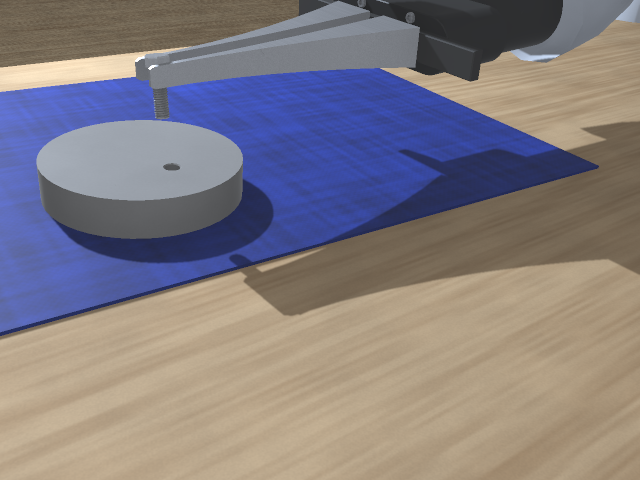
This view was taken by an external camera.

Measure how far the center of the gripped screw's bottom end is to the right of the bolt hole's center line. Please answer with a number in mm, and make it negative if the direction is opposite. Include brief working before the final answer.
Tip at (162, 117), bolt hole at (172, 166)
Gap along the axis ≈ 23.3 mm
Pushed straight in, it lands at (164, 170)
Its miss has a component of 8.2 px to the left
Scale that way ≈ 2.42 px/mm
Offset = 8.2 / 2.42 = 3.4 mm
Final answer: -3.4
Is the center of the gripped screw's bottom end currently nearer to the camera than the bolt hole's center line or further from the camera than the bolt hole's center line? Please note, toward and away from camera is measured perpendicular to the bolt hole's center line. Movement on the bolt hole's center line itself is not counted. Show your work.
Tip at (162, 117), bolt hole at (172, 166)
Gap along the axis ≈ 23.3 mm
Pushed straight in, it lands at (164, 170)
Its miss has a component of 3.4 px nearer to the camera
Scale that way ≈ 0.98 px/mm
Offset = 3.4 / 0.98 = 3.5 mm
Final answer: nearer
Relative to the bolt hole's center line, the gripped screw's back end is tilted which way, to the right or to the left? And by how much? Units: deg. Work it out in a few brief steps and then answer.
Tip at (162, 117)
20 mm back along its center line: (157, 67)
If it were straight, that would be at (160, 68)
The difference has a component of 3.1 px to the left
At about 2.62 px/mm, that's 3.1 / 2.62 = 1.2 mm
Its back end leans asin(1.2 / 20) = 3° that way, so its tip points to the right
Final answer: left, 3°
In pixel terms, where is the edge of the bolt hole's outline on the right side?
(180, 166)
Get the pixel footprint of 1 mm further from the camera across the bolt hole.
1.0
